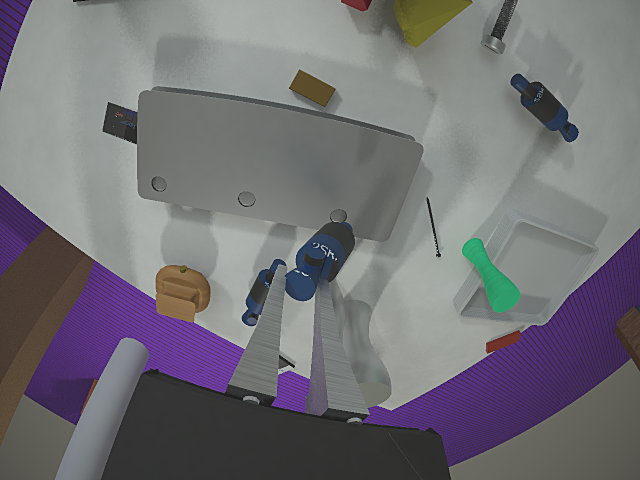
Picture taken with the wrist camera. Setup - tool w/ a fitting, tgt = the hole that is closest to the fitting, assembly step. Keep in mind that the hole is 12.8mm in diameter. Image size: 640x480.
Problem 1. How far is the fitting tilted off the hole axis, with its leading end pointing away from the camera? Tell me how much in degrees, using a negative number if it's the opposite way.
+16
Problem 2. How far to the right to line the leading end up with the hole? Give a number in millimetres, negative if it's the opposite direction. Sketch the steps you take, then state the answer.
Leading end at (344, 229), hole at (338, 216)
Gap along the axis ≈ 26.8 mm
Pushed straight in, it lands at (341, 211)
Its miss has a component of 3.3 px to the right
Scale that way ≈ 1.27 px/mm
Offset = 3.3 / 1.27 = 2.6 mm
Final answer: -2.6
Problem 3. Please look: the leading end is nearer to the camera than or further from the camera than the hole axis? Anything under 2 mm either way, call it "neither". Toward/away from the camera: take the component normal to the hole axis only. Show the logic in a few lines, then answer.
Leading end at (344, 229), hole at (338, 216)
Gap along the axis ≈ 26.8 mm
Pushed straight in, it lands at (341, 211)
Its miss has a component of 4.5 px nearer to the camera
Scale that way ≈ 1.1 px/mm
Offset = 4.5 / 1.1 = 4.1 mm
Final answer: nearer
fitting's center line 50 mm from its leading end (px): (321, 258)
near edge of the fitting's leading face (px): (343, 222)
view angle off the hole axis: 30°
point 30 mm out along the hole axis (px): (342, 237)
